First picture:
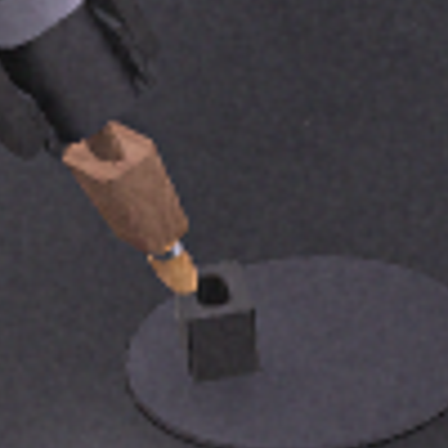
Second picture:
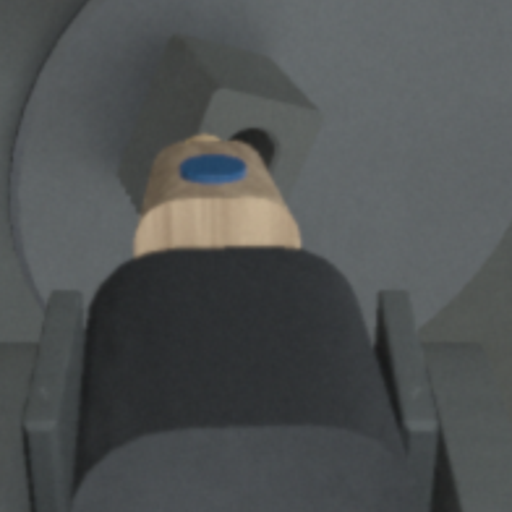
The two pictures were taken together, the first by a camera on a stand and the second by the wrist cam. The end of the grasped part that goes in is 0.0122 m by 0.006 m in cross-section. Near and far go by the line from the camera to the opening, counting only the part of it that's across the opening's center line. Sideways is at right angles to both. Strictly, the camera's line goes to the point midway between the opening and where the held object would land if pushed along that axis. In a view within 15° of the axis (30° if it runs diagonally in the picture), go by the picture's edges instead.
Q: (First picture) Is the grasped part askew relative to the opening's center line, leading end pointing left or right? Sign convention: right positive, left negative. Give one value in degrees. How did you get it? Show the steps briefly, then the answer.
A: Leading end at [183, 284]
50 mm back along its center line: [78, 99]
If it were straight, that would be at [157, 79]
The difference has a component of 81.6 px left
At about 4.85 px/mm, that's 81.6 / 4.85 = 16.8 mm
Its rear end leans asin(16.8 / 50) = 20° that way, so its leading end points right
Final answer: 20
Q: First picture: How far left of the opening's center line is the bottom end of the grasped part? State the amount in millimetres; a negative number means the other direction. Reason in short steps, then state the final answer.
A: Leading end at [183, 284], opening at [211, 290]
Gap along the axis ≈ 2.4 mm
Pushed straight in, it lands at [184, 293]
Its miss has a component of 27.7 px left
Scale that way ≈ 4.61 px/mm
Offset = 27.7 / 4.61 = 6.0 mm
Final answer: 6.0
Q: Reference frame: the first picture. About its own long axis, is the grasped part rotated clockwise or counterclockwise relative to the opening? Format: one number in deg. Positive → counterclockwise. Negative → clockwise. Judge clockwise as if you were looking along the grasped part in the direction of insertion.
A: 21
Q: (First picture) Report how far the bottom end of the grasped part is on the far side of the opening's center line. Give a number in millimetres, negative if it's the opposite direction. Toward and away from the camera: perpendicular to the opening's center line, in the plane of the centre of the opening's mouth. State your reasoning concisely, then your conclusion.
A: The first picture: leading end at [183, 284], opening at [211, 290]
The second picture: leading end at [203, 176], opening at [239, 179]
Let g be the gap along the axis, d the offset away from the first picture's camera, and s the offset to the right in the first picture
s ≈ -6.0 mm
In the first picture it looks 1.9 mm out along the axis: 0.85 g + 0.52 d = 1.9
In the second picture it looks -3.2 mm across the axis (right is positive): 0.87 d + 0.49 s = -3.2
Solving: g = 2.4 mm, d = -0.3 mm
Final answer: -0.3
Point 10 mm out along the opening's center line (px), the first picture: [207, 250]
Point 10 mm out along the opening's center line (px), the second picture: [270, 221]
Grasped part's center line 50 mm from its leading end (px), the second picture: [225, 406]
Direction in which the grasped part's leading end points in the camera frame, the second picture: [-0.06, -0.39, 0.92]
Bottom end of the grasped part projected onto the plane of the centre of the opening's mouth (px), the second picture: [196, 167]
